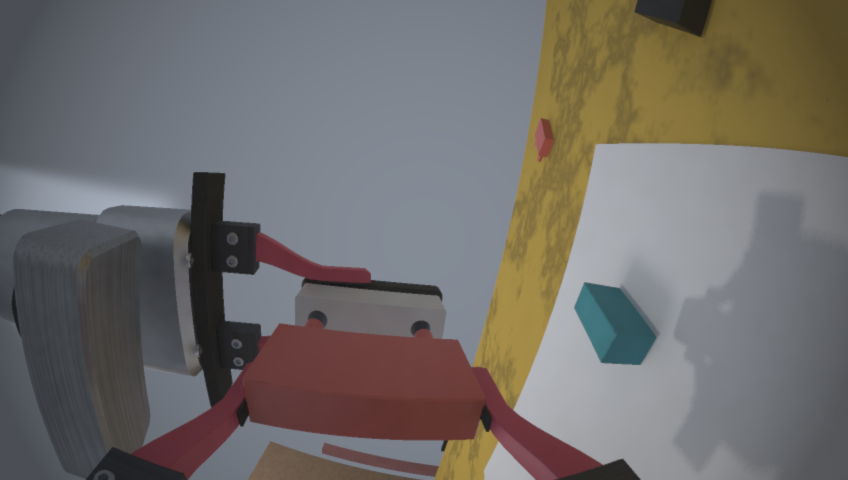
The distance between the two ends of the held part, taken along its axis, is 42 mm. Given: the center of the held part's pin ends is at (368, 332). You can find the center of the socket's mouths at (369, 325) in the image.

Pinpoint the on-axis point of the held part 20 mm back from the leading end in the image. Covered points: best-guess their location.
(366, 364)
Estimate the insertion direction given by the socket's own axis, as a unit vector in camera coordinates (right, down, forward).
[-0.12, -0.17, 0.98]
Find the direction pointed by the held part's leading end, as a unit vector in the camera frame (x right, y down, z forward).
[-0.12, -0.17, 0.98]
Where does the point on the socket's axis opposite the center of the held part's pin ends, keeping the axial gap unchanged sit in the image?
(368, 332)
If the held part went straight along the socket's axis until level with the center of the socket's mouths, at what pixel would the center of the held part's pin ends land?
(369, 325)
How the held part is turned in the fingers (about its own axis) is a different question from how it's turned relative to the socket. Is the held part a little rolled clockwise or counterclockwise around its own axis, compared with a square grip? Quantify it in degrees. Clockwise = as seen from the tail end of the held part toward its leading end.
5 degrees clockwise
